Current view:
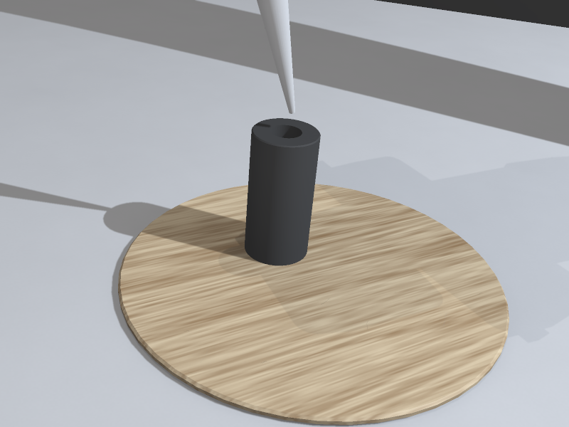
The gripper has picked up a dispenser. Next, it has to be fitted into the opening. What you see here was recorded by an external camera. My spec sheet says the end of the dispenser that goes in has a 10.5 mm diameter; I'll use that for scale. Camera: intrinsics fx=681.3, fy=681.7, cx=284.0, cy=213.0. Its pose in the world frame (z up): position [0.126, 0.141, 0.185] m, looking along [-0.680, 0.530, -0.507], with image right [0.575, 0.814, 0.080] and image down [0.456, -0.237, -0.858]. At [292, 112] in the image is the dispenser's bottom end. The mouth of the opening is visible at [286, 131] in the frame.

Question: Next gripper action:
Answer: Tilt the dispenser's rear end 13.7 degrees right and 5.7 degrees to the far side, pivoting on its tip. Move the dispenser 1 mm left and 1 mm to the near side. Then slide it straight in.
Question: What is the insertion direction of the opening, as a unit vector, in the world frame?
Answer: [0.00, 0.00, -1.00]
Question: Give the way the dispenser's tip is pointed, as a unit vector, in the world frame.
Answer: [0.07, 0.25, -0.97]
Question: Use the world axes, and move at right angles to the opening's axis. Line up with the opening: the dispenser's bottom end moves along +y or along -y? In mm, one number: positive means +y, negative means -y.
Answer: -2
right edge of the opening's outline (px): [302, 132]
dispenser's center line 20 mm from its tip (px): [282, 56]
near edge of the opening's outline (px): [285, 138]
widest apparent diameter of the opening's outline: 32 px
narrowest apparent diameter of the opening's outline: 13 px
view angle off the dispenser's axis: 63.0 degrees
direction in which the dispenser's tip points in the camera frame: [0.16, 0.80, 0.58]
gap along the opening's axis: 7 mm
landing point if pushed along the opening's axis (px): [290, 130]
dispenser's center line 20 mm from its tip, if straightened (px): [297, 53]
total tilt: 14.8 degrees
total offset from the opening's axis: 2 mm
